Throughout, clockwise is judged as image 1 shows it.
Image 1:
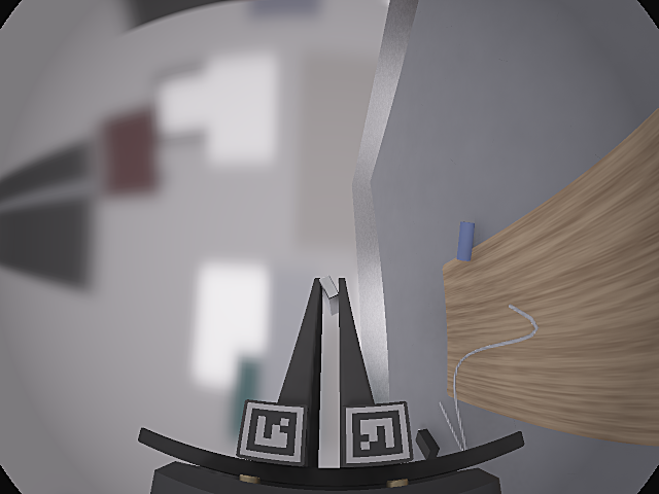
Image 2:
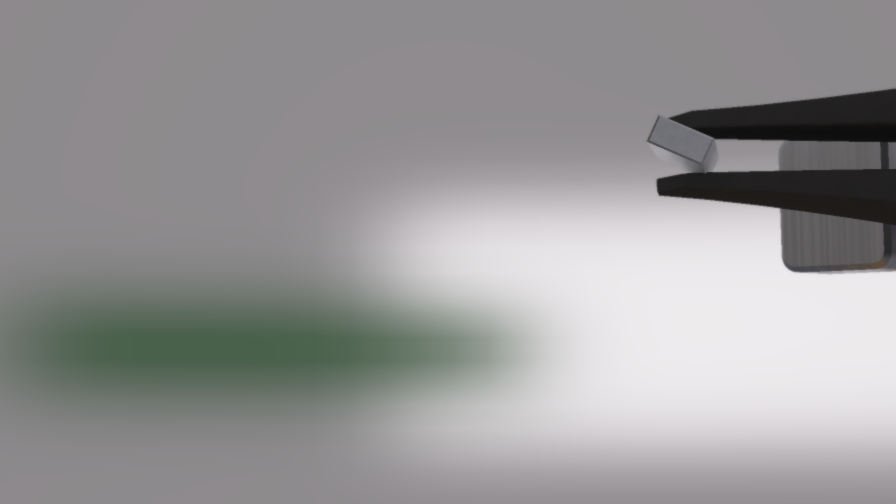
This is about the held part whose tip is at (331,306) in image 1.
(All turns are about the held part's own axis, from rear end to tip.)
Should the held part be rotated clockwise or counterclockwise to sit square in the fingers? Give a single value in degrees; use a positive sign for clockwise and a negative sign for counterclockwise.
26
